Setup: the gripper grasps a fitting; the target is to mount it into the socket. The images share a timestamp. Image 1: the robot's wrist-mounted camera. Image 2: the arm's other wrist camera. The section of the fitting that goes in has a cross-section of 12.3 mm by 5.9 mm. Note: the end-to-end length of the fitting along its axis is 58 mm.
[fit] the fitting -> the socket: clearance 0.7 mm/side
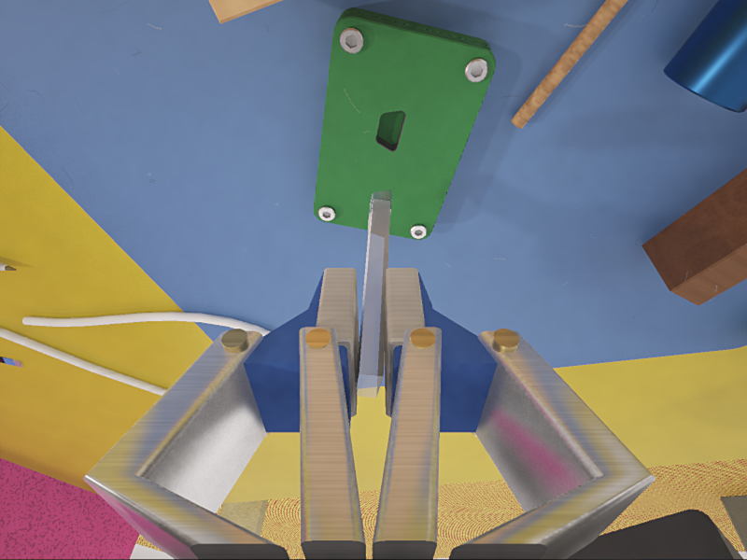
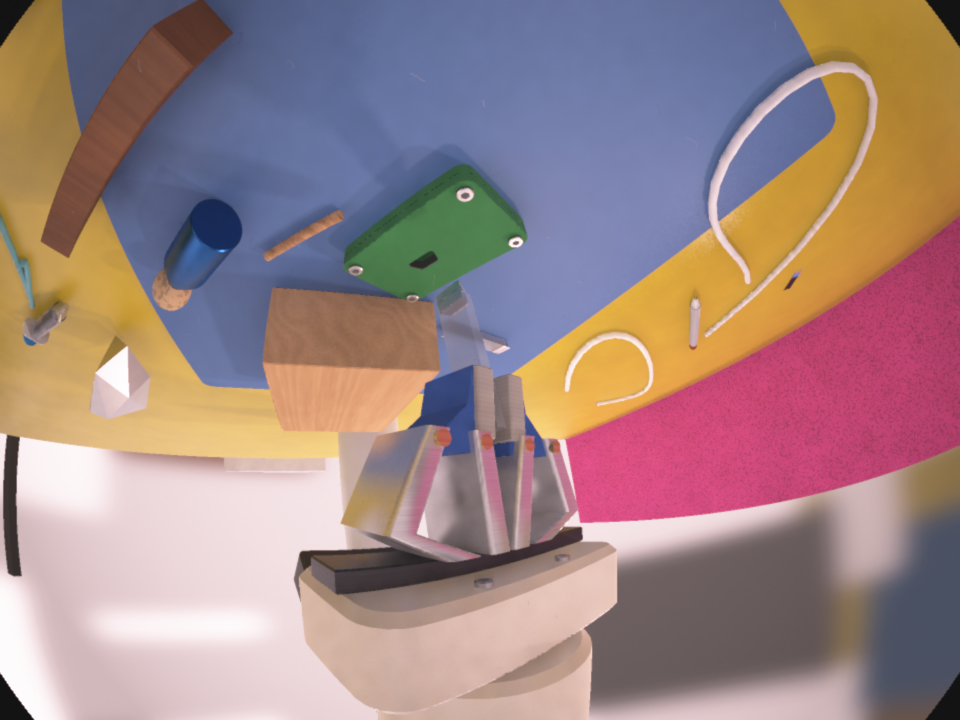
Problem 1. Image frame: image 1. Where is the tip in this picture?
[379, 203]
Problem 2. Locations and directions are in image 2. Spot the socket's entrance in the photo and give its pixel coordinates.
[424, 261]
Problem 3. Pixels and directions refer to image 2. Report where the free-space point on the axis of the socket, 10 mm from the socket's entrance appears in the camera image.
[426, 279]
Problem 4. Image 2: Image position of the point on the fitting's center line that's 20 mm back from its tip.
[461, 333]
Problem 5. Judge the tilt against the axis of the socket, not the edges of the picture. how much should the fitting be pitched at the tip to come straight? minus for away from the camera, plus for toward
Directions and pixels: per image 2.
+6°
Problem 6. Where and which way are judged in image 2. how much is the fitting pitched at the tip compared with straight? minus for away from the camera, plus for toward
-6°
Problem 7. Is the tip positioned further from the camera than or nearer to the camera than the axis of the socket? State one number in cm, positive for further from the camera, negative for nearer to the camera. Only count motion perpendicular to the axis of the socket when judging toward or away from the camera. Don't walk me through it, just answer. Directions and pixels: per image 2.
-0.82
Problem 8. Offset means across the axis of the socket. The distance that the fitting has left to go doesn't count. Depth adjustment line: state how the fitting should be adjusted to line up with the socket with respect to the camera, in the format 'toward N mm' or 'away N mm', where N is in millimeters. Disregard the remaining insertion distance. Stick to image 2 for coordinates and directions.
away 8.2 mm
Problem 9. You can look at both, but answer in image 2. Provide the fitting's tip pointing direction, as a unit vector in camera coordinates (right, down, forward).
[-0.23, -0.86, 0.45]
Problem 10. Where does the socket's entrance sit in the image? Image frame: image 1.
[389, 130]
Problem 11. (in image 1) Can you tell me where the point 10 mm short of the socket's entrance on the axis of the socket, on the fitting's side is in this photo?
[388, 145]
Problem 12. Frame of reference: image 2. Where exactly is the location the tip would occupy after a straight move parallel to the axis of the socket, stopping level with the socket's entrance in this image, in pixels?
[446, 247]
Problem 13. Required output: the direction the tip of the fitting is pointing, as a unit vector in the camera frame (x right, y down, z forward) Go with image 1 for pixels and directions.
[0.05, -0.80, 0.60]
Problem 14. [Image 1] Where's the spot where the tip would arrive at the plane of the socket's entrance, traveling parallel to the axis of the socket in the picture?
[383, 165]
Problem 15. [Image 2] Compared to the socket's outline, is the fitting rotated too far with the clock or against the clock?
against
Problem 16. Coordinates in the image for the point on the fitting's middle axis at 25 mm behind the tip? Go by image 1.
[375, 267]
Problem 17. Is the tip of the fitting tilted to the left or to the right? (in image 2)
The tip is tilted to the left.
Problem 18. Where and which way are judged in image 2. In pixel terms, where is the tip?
[451, 291]
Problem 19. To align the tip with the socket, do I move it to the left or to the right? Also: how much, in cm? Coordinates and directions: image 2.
0.97 cm left
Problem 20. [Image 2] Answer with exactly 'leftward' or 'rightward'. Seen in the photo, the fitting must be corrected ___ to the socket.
leftward
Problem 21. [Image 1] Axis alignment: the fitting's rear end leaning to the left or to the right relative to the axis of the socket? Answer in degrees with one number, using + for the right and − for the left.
+1
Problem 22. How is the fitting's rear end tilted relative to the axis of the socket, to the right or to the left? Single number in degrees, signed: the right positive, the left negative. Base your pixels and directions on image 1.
+1
